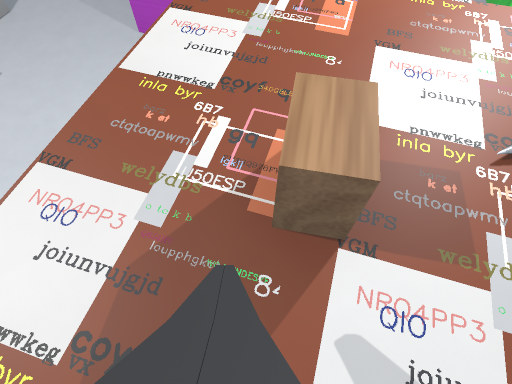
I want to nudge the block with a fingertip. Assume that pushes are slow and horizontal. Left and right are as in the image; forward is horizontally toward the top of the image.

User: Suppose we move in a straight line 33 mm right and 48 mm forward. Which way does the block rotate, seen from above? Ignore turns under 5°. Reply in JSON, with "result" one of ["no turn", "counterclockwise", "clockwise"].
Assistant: {"result": "no turn"}
